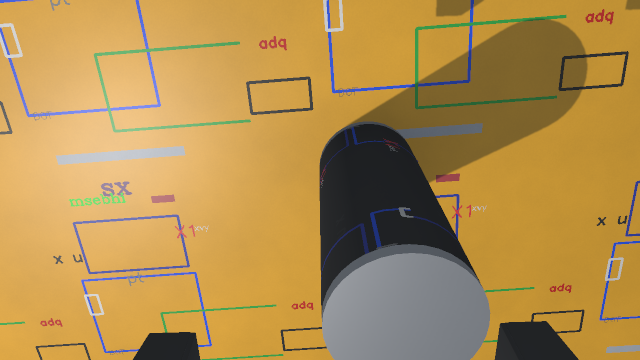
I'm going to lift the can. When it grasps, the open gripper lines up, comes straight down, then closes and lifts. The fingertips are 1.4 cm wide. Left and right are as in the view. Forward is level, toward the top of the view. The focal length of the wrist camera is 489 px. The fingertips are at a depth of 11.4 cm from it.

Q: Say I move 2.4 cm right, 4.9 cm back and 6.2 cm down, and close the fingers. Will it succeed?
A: No

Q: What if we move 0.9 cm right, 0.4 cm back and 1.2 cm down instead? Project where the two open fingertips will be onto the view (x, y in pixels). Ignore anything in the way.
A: (244, 332) and (510, 324)

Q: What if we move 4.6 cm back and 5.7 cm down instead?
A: (245, 339) and (429, 333)
